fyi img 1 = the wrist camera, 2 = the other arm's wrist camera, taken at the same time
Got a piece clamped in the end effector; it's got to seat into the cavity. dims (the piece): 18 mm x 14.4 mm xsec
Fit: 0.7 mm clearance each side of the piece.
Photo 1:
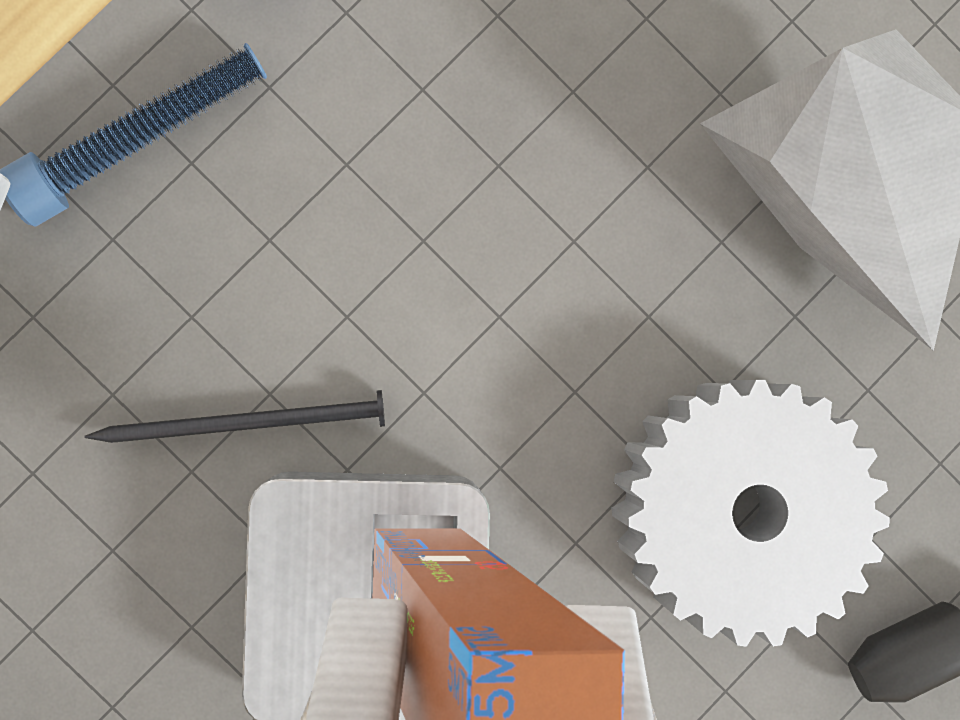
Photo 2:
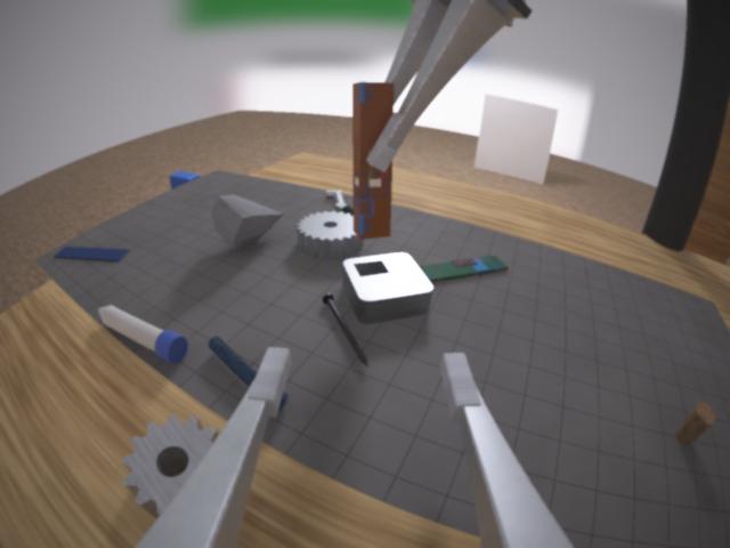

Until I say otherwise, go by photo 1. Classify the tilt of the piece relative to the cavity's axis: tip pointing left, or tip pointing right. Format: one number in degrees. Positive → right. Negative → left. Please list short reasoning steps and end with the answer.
Tip at (416, 582)
50 mm back along its center line: (472, 656)
If it were straight, that would be at (422, 659)
The difference has a component of 49.9 px right
At about 8.27 px/mm, that's 49.9 / 8.27 = 6.0 mm
Its back end leans asin(6.0 / 50) = 7° that way, so its tip points left
Final answer: -7
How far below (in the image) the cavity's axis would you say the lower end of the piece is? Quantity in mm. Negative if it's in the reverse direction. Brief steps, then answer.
Tip at (416, 582), cavity at (413, 566)
Gap along the axis ≈ 23.8 mm
Pushed straight in, it lands at (414, 559)
Its miss has a component of 7.4 px up in the image
Scale that way ≈ 5.35 px/mm
Offset = 7.4 / 5.35 = 1.4 mm
Final answer: -1.4
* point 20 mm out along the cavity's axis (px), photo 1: (415, 587)
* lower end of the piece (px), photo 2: (371, 234)
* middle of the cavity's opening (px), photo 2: (371, 268)
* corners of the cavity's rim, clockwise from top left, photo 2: (352, 263), (382, 260), (390, 273), (360, 277)
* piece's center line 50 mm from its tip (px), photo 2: (372, 148)
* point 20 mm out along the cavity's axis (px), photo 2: (373, 239)
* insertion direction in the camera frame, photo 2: [-0.05, 0.83, 0.55]
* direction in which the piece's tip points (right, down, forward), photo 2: [0.00, 0.89, 0.45]
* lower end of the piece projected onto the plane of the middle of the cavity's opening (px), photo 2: (369, 268)
